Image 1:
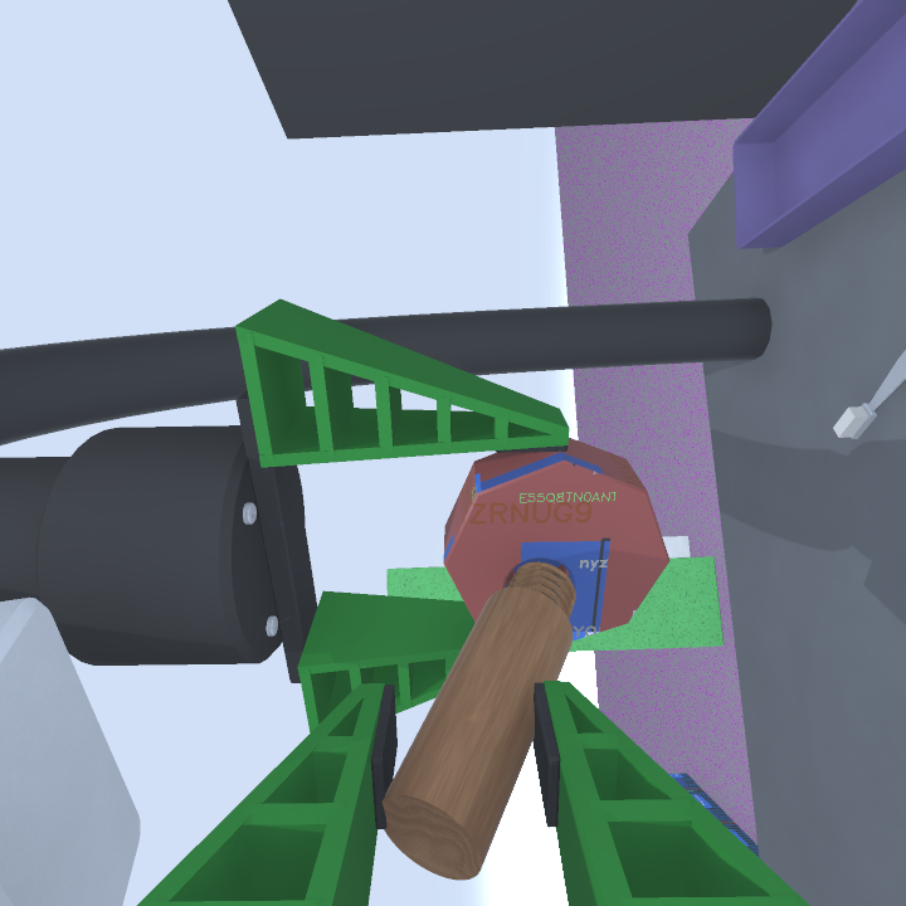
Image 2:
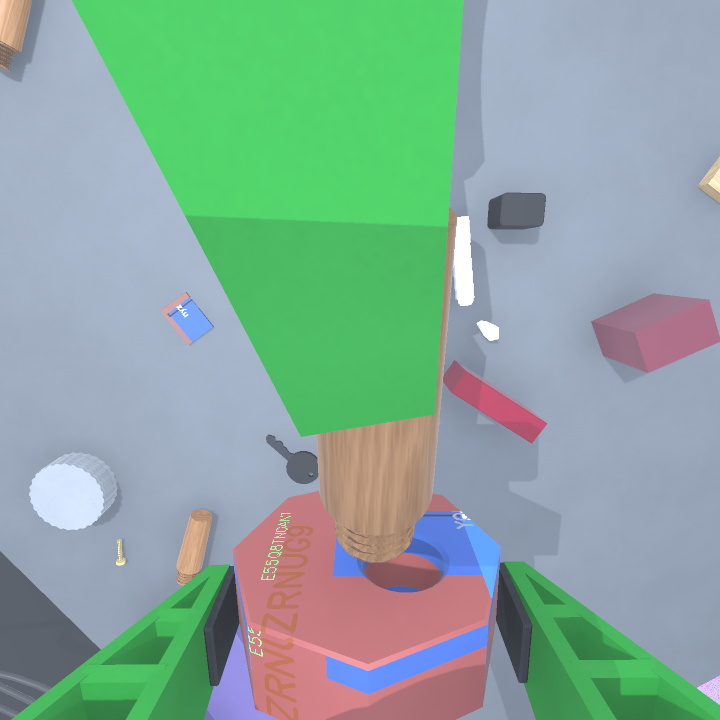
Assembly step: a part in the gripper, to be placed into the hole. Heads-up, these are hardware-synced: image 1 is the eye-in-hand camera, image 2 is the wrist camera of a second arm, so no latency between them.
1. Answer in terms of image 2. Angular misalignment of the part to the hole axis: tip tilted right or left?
left
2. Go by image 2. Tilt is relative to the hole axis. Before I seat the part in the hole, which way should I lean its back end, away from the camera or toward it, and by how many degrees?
Away from the camera, by 24.0 degrees.
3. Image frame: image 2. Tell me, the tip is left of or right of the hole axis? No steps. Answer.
left
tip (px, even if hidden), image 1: (544, 588)
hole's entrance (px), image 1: (539, 587)
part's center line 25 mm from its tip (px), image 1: (510, 661)
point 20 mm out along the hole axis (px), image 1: (551, 644)
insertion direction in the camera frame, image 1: [0.00, -0.42, 0.91]
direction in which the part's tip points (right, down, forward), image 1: [0.41, -0.40, 0.82]
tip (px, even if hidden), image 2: (374, 526)
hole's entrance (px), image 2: (402, 558)
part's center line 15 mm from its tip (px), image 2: (375, 478)
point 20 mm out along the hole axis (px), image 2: (403, 467)
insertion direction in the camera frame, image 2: [0.02, 0.97, 0.23]
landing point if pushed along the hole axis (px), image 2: (375, 558)
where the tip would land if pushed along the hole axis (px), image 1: (540, 569)
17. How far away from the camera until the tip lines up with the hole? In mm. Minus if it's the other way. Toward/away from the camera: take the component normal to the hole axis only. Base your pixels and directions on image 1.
5.4
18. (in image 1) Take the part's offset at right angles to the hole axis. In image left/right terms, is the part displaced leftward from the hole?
No
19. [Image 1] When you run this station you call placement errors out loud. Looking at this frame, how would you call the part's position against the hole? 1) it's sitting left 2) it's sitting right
2
